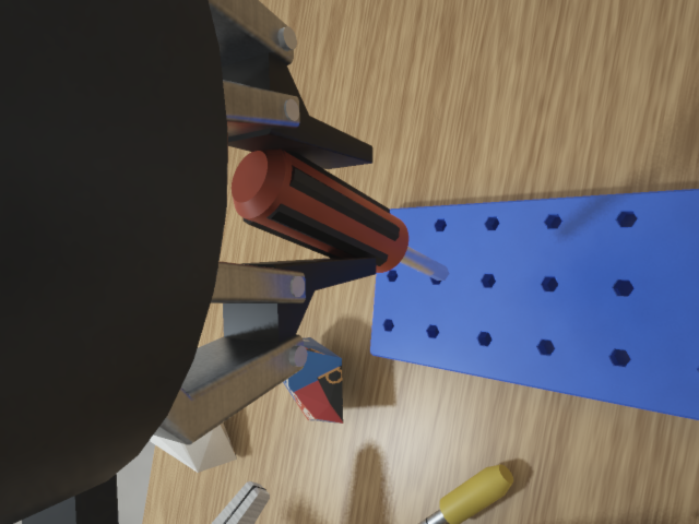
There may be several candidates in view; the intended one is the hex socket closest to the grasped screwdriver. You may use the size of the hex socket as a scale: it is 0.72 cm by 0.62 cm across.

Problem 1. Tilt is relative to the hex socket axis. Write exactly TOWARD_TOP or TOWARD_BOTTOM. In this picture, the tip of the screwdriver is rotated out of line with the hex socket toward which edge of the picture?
TOWARD_BOTTOM

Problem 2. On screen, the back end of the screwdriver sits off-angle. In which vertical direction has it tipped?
Up

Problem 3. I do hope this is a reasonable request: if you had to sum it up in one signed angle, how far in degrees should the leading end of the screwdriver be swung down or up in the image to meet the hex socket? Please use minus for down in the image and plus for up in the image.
+10°
